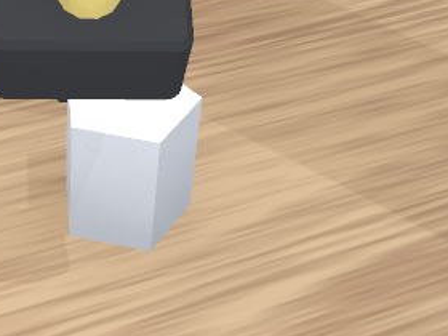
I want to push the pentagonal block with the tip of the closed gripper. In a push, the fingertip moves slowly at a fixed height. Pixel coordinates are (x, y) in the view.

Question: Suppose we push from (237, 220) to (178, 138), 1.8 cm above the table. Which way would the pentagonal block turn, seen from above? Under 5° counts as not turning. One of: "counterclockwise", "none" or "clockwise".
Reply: counterclockwise

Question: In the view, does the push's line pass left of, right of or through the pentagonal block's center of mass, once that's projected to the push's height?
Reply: Right of it

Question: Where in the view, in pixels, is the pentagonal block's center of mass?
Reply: (125, 154)
